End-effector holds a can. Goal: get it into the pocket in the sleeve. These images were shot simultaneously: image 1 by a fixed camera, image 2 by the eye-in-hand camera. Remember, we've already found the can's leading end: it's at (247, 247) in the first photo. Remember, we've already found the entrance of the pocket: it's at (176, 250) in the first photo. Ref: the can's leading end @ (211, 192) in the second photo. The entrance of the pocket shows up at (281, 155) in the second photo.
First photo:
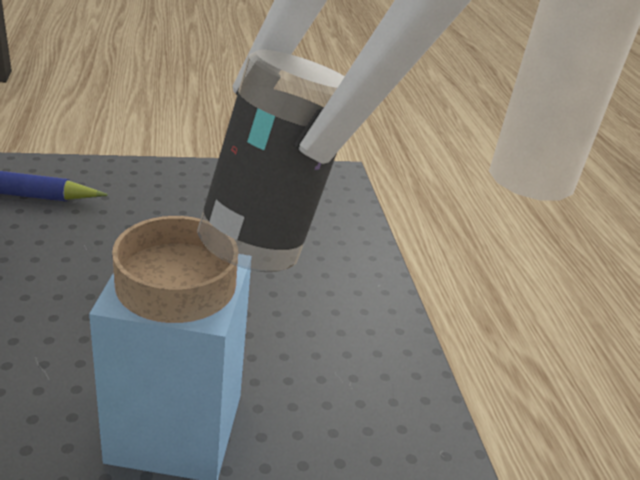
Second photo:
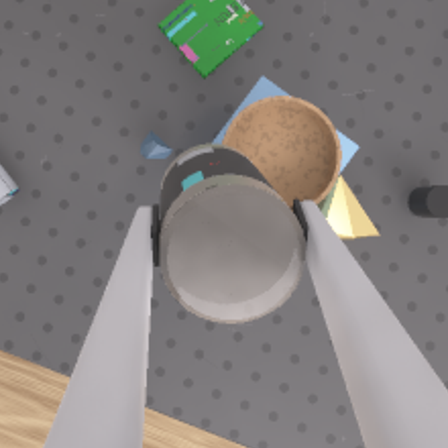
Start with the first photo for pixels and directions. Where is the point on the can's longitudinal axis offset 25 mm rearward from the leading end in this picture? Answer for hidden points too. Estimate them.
(266, 188)
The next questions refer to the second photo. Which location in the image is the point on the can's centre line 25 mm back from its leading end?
(217, 210)
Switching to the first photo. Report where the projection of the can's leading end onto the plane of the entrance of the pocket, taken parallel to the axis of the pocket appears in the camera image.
(244, 284)
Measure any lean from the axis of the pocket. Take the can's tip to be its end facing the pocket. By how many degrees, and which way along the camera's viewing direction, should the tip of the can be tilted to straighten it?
9° away from the camera
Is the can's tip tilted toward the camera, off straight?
Yes.
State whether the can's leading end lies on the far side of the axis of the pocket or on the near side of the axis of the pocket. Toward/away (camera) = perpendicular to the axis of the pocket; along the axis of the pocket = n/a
Near side
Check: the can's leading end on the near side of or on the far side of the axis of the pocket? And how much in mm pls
Near side, 20.9 mm
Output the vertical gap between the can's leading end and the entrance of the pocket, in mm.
18.0 mm
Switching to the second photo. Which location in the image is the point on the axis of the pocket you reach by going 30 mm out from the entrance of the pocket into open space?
(295, 147)
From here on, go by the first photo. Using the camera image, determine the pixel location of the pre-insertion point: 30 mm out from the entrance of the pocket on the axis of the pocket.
(176, 187)
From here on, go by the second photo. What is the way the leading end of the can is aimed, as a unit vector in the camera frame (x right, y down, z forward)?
[-0.04, -0.23, 0.97]
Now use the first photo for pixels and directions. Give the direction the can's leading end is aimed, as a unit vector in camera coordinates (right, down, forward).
[-0.32, 0.86, 0.39]
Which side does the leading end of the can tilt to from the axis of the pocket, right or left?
Left
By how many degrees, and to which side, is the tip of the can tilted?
13° to the left
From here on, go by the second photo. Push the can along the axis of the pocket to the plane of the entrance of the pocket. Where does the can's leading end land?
(209, 193)
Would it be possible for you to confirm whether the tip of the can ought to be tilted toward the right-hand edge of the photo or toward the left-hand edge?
It ought to be tilted toward the right-hand edge.
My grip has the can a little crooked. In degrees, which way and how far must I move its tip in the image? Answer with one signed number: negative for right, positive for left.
-3°
